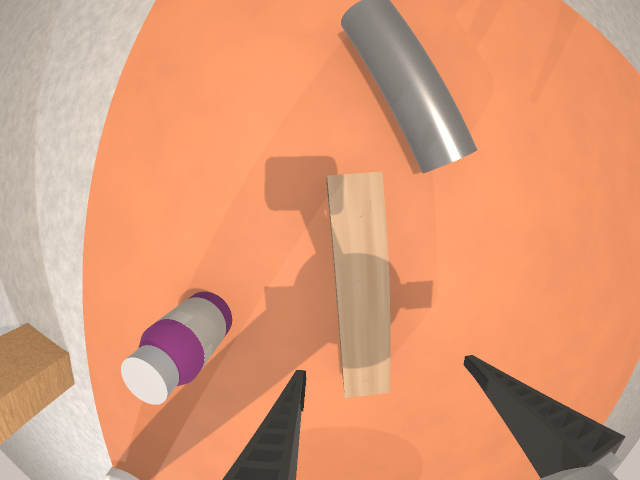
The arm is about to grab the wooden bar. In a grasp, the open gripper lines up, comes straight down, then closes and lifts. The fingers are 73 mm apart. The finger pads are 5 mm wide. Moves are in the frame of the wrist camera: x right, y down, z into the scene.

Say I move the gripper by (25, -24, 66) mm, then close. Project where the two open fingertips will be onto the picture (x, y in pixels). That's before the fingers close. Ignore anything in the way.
(349, 293) and (454, 286)

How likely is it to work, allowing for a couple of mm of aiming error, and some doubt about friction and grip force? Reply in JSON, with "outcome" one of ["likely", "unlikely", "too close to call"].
{"outcome": "unlikely"}
